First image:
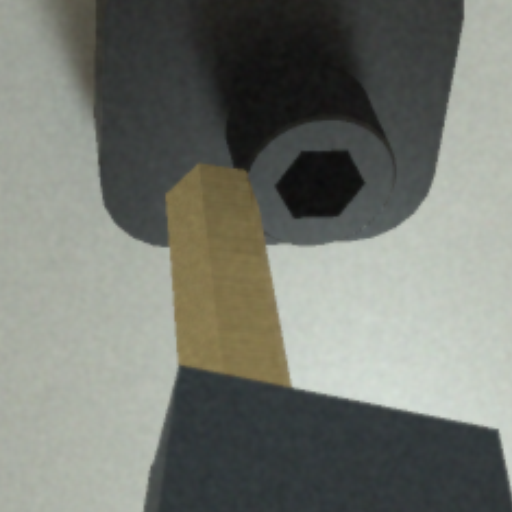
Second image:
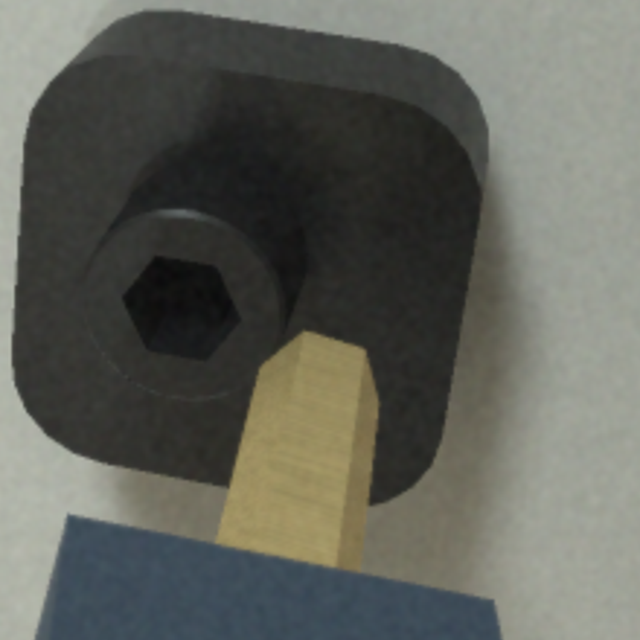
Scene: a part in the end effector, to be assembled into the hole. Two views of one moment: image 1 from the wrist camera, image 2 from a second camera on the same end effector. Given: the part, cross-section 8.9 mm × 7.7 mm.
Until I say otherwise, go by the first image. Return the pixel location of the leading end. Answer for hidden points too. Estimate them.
[212, 197]

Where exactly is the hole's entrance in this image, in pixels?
[320, 184]

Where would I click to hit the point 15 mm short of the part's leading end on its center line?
[225, 301]

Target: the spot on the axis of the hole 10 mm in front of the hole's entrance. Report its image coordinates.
[342, 247]

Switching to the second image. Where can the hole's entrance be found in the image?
[181, 309]

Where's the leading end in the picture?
[320, 381]

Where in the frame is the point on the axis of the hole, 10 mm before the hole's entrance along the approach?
[149, 370]

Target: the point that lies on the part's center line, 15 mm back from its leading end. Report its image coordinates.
[299, 498]

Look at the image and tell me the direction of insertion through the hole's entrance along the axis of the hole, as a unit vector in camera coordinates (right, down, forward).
[0.19, -0.34, 0.92]

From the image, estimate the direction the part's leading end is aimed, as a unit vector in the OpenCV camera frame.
[0.13, -0.36, 0.92]

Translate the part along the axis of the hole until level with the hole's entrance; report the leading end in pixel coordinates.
[328, 356]

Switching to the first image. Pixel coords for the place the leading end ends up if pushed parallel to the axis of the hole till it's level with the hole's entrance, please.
[207, 173]

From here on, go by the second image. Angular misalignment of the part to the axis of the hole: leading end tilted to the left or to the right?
left

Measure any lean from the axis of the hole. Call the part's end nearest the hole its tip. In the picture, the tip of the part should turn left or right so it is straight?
right

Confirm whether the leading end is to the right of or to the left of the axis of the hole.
right

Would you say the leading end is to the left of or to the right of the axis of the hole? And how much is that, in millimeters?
11.5 mm right

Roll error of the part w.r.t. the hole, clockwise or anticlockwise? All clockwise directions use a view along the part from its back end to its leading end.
clockwise

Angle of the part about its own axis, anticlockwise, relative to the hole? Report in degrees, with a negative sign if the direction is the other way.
-9.5

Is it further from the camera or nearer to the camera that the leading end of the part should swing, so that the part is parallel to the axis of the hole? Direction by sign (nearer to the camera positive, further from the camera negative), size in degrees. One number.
-0.2

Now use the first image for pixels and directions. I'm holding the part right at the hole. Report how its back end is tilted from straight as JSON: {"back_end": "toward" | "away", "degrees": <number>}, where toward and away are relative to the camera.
{"back_end": "toward", "degrees": 2.0}

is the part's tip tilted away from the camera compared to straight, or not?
yes

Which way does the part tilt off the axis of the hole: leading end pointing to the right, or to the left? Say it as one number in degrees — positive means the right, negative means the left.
2.8

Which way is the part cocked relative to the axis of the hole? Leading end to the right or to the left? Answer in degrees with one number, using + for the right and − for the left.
2.8
